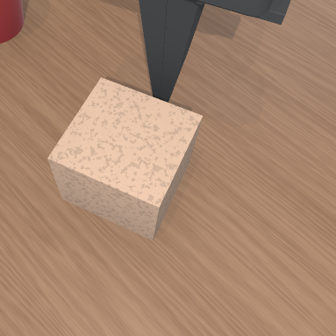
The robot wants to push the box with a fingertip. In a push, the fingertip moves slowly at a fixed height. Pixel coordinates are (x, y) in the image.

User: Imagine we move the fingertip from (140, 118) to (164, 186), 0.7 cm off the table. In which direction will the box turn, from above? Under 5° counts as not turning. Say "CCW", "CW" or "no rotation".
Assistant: CW
